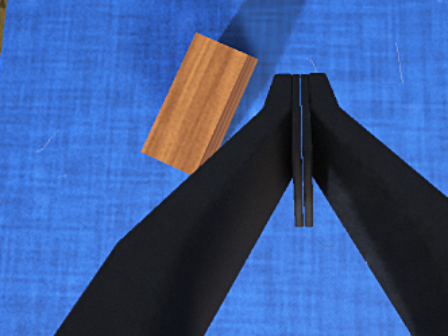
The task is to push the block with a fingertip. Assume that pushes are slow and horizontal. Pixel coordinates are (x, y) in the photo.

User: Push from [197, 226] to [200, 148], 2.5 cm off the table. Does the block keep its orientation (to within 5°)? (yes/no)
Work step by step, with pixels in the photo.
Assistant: In the photo, it goes mostly up.
The center of mass is at [206, 99]. Projected to the push's height, it's at [201, 101].
The push's line passes through the center of mass.
Pushing up, through the center of mass, slides it with almost no turn.
Answer: yes
